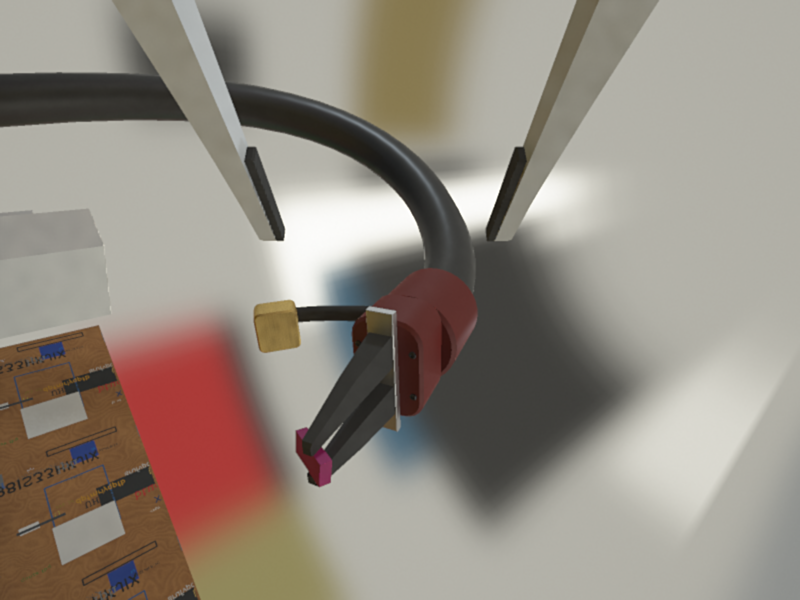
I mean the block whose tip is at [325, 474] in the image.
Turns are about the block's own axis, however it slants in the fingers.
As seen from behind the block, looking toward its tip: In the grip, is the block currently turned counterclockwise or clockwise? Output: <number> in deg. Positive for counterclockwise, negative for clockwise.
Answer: 9
